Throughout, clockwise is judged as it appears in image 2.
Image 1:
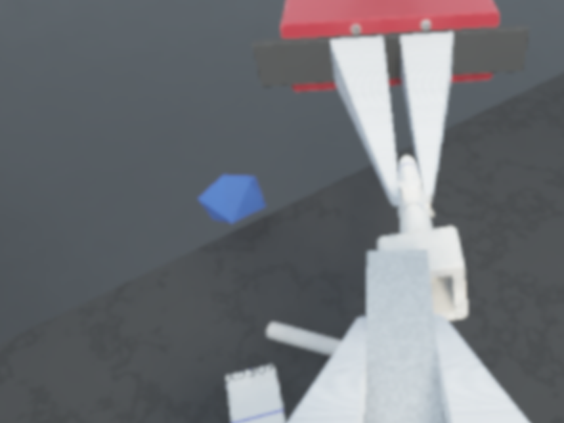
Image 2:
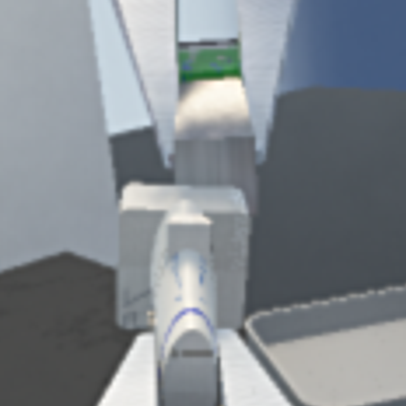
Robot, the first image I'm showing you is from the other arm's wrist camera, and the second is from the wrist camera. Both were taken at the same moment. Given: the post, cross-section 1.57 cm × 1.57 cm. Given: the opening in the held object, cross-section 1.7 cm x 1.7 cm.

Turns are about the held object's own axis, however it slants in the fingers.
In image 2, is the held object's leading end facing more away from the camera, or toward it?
away
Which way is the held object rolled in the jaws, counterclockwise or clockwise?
clockwise
